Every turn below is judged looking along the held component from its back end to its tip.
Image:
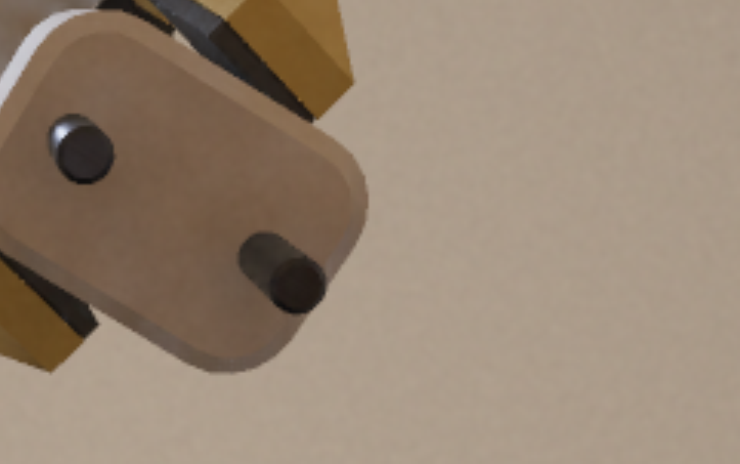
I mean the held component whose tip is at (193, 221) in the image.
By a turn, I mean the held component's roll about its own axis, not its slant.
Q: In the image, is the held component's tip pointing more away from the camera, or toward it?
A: toward

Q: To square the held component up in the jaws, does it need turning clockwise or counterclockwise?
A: counterclockwise

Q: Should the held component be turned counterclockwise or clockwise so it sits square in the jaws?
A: counterclockwise
